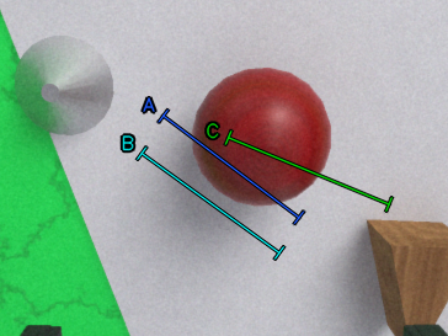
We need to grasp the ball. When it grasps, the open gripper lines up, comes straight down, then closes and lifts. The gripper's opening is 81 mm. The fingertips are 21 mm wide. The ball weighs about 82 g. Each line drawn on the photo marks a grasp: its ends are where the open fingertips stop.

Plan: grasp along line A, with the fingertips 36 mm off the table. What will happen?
It's held firmly, and lifts cleanly.
